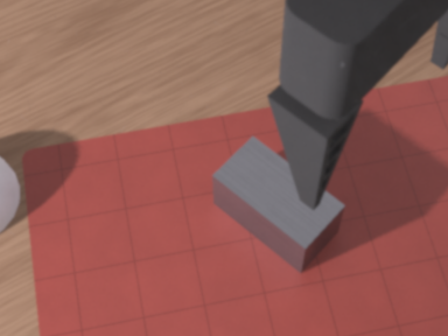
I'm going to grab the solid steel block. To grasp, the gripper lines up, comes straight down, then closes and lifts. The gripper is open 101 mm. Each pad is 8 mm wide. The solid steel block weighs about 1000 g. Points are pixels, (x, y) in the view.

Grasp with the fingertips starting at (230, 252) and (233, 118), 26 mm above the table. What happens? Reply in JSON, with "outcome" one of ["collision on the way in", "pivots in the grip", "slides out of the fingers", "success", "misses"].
{"outcome": "slides out of the fingers"}
